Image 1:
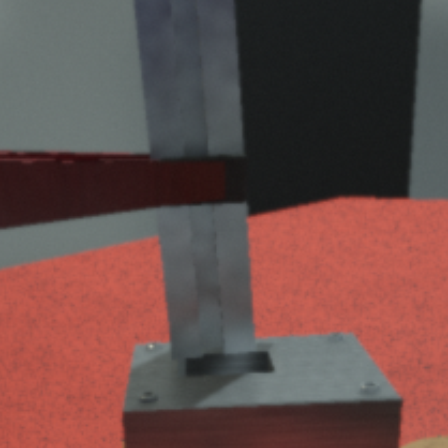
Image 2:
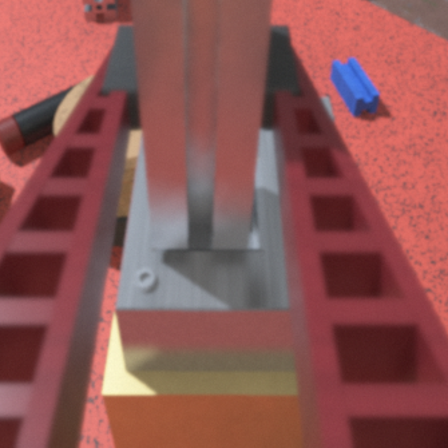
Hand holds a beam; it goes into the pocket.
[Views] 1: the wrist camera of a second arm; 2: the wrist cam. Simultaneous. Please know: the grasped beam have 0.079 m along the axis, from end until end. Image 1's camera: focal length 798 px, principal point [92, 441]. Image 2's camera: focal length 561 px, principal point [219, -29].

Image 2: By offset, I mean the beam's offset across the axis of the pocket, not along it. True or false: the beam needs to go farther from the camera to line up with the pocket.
True
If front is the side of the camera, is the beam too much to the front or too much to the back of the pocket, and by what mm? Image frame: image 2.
Too much to the front, 3.8 mm.
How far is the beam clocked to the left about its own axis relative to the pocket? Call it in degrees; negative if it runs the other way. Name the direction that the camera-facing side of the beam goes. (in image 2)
0
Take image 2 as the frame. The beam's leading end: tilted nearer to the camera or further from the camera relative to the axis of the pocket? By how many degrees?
Further, 3°
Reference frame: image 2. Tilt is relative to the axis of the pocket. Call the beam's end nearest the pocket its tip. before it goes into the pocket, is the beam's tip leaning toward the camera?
no
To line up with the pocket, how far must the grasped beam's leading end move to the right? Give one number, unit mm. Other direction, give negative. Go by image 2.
2.1
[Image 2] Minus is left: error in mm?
-2.1 mm
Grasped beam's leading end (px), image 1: [212, 343]
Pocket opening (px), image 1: [228, 358]
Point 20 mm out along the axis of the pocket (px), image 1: [226, 278]
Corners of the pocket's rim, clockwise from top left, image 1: [184, 349], [268, 344], [277, 369], [184, 374]
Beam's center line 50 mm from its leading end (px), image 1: [194, 131]
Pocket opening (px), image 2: [210, 200]
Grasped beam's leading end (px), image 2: [201, 204]
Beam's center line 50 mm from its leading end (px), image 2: [202, 37]
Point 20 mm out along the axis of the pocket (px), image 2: [210, 141]
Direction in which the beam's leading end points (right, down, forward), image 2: [-0.02, 0.81, 0.58]
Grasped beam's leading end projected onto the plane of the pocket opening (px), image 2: [201, 214]
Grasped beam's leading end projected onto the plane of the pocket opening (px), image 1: [212, 357]
